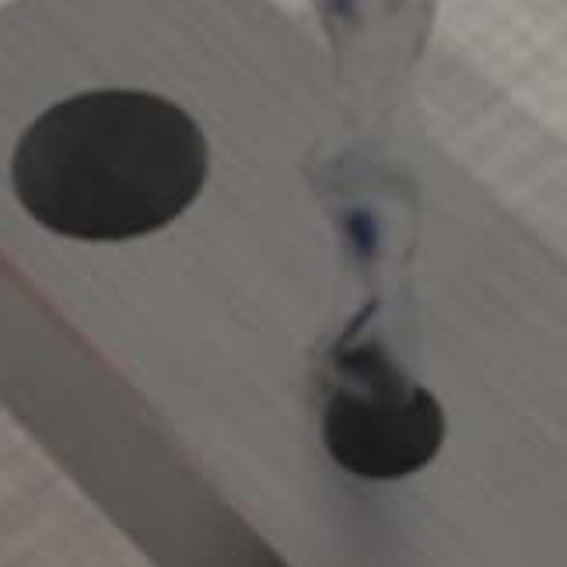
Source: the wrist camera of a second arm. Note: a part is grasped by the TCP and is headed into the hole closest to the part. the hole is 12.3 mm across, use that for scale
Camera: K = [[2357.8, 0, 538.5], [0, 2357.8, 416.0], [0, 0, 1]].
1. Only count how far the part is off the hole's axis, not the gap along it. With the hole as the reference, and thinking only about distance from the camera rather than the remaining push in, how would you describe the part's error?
Further from the camera than the target
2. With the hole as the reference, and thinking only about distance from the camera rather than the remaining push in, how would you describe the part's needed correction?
Closer to the camera
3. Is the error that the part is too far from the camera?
Yes
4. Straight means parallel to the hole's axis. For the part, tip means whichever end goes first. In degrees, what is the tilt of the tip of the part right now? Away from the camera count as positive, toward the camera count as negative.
+5°
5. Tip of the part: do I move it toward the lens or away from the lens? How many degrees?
Toward the lens, 5°
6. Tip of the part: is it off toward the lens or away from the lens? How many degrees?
Away from the lens, 5°
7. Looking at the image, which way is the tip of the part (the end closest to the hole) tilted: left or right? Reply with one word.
left
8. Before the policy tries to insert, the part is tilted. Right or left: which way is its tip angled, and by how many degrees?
Left, 2 degrees
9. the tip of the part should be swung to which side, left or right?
right
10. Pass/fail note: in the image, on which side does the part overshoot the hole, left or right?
Left
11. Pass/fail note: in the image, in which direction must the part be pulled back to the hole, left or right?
Right
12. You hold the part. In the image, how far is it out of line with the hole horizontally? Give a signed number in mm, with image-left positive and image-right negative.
+2 mm
